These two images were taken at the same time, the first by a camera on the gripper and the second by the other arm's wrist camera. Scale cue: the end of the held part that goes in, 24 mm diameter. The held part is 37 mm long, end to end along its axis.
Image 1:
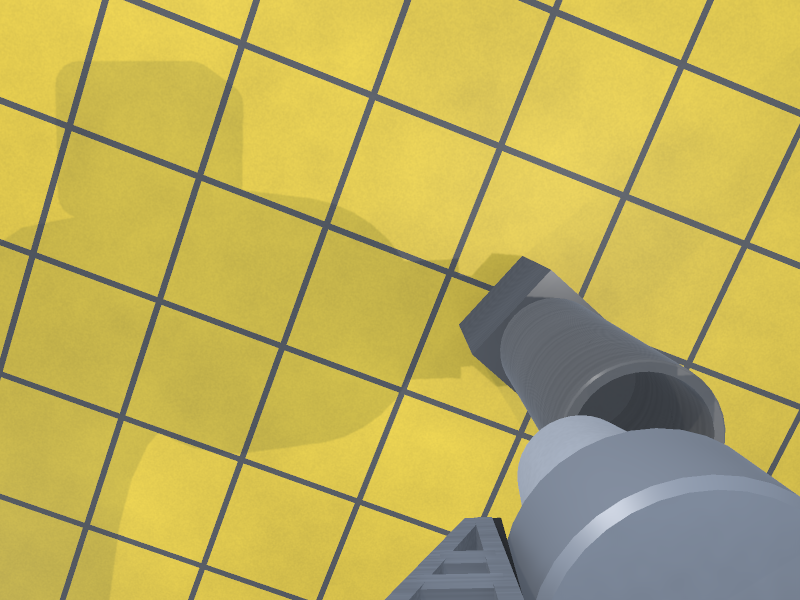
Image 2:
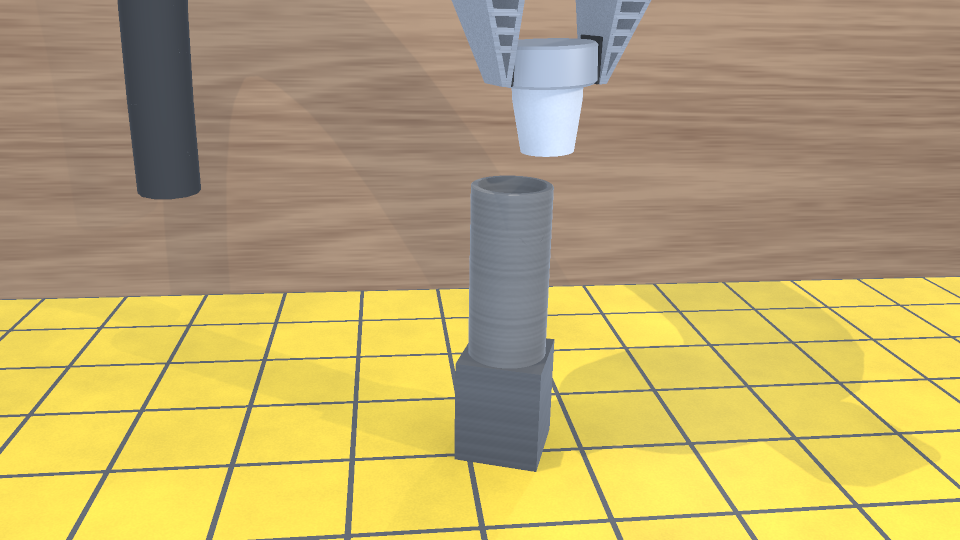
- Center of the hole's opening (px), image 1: (642, 440)
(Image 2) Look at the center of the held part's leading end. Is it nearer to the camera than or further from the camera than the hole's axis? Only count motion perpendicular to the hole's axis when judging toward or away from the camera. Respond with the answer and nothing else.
Further
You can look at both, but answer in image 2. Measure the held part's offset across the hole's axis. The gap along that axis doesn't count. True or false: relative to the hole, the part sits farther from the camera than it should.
True
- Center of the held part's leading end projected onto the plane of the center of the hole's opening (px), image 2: (545, 180)
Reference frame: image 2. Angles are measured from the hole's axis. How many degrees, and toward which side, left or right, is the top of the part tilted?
2 degrees, left
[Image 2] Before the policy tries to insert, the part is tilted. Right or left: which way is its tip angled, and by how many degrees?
Right, 2 degrees
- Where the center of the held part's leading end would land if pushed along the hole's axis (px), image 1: (559, 445)
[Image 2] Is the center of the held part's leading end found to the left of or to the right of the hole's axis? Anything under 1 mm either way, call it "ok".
Right
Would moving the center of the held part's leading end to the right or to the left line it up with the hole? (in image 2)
Left
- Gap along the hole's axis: 11 mm
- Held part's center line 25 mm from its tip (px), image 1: (648, 569)
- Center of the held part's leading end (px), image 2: (547, 150)
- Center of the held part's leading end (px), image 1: (576, 472)
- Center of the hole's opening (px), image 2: (512, 184)
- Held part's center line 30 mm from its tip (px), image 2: (547, 63)
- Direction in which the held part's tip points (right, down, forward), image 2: [0.03, 0.94, 0.34]
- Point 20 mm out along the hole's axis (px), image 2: (514, 126)
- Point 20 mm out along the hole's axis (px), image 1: (697, 497)
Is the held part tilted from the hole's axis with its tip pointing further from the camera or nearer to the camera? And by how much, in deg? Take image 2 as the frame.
Further, 1°
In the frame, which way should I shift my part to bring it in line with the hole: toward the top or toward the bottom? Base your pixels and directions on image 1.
top
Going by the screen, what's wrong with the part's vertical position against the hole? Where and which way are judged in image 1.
It's low
